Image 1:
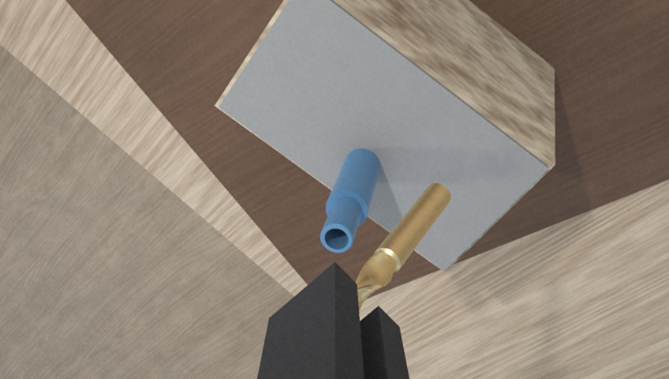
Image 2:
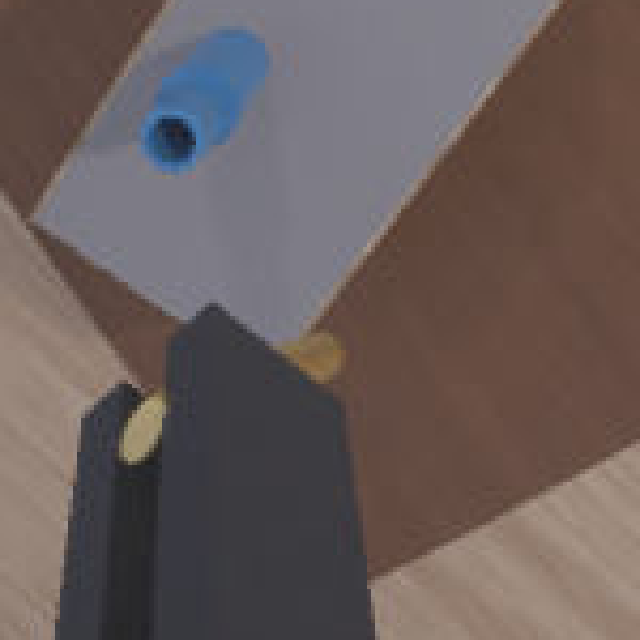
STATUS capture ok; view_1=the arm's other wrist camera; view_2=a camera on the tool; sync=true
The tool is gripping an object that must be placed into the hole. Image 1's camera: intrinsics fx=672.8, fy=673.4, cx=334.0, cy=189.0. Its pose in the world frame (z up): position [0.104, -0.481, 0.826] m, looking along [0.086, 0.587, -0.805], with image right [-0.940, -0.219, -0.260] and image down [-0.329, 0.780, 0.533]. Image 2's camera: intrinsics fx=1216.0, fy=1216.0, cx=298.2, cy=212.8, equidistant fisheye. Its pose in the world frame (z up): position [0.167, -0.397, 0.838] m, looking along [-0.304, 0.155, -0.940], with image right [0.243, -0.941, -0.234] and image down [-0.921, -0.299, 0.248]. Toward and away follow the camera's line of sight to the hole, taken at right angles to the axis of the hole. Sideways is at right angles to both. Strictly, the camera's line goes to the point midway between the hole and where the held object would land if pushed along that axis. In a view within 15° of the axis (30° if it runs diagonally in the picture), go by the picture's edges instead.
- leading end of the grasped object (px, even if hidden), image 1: (439, 193)
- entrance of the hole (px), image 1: (336, 239)
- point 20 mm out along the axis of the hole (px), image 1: (323, 274)
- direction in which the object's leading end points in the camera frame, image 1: [0.50, -0.50, 0.71]
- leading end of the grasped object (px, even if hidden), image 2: (320, 354)
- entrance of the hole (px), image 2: (171, 140)
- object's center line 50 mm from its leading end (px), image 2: (218, 398)
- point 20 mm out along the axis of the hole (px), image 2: (140, 181)
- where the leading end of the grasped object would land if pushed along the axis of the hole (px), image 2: (327, 327)
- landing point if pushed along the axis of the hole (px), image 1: (441, 177)
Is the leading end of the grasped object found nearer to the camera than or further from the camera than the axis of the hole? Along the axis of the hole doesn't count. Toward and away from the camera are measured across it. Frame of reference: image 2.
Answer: further
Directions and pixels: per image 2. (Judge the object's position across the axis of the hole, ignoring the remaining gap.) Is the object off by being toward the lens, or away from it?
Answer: Away from the lens, 18 mm.
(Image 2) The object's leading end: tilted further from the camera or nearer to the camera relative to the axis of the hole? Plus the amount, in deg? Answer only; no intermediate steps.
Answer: further, 15.5 deg
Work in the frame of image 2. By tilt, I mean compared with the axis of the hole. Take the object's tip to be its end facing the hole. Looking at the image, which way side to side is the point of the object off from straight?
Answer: Right
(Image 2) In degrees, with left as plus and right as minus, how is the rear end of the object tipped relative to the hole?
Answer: +15.0°
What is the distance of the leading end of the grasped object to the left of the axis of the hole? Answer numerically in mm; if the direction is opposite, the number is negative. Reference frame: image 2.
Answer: -34
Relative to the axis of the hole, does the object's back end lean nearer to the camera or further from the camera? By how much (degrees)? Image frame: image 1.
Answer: further, 11.4 deg
